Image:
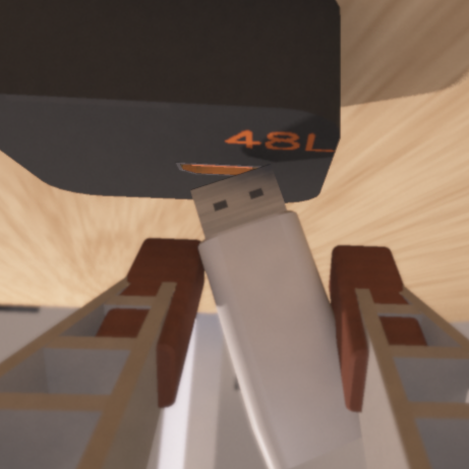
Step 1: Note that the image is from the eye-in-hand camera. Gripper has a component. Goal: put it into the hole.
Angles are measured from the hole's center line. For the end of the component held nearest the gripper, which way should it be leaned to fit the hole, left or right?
left

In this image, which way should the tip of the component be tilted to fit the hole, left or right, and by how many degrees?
Right, 21.5 degrees

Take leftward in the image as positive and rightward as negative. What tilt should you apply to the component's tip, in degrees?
-21.5°

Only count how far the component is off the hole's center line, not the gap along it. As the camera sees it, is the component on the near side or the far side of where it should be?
the near side

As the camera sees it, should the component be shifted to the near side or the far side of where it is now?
the far side

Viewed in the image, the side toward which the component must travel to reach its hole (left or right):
Left
